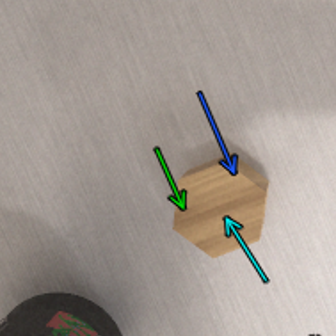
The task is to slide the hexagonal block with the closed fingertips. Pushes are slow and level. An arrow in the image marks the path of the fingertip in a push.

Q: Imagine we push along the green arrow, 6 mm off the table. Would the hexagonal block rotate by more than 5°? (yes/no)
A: yes
